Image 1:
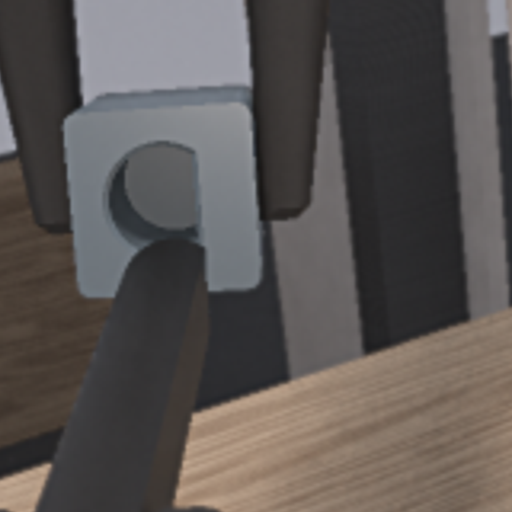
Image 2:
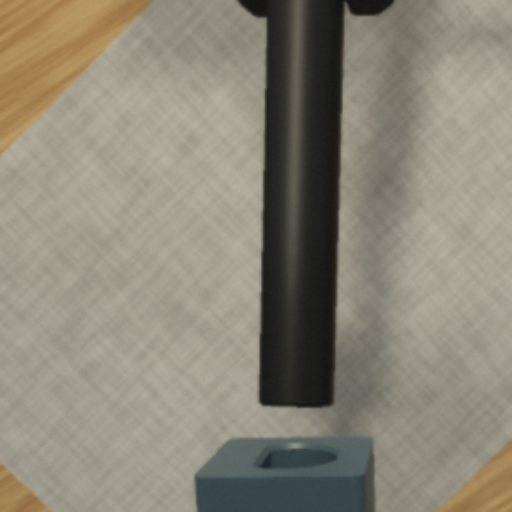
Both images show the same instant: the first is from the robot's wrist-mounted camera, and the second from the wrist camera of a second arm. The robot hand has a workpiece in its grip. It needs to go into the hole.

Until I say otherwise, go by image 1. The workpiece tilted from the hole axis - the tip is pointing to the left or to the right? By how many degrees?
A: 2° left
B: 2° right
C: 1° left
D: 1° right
B

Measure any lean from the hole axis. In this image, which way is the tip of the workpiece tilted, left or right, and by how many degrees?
Right, 2 degrees

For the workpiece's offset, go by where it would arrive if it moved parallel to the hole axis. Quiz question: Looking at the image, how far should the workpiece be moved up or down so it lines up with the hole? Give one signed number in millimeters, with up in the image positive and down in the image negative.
+10.1 mm

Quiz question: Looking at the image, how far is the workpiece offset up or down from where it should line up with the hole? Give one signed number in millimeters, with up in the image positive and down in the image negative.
-10.1 mm

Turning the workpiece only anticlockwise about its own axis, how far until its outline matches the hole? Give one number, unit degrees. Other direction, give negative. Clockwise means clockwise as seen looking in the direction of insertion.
2

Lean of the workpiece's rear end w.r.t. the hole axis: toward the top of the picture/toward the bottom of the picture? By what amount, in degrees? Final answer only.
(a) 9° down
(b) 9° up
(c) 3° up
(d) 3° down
a

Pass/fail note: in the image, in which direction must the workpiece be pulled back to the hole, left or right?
Left

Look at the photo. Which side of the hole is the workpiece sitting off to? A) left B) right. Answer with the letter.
B
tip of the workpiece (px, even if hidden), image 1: (176, 289)
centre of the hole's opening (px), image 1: (163, 202)
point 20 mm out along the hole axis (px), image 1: (150, 227)
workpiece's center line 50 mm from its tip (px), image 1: (125, 472)
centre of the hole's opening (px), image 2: (290, 455)
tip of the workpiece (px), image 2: (290, 405)
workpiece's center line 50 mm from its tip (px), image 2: (298, 84)
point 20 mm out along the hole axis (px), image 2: (284, 320)
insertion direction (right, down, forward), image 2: [0.02, 0.98, 0.21]
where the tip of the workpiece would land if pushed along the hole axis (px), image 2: (292, 439)
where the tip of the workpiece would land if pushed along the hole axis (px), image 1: (179, 280)

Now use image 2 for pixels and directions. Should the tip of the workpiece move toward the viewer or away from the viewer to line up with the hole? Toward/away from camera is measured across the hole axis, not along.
toward
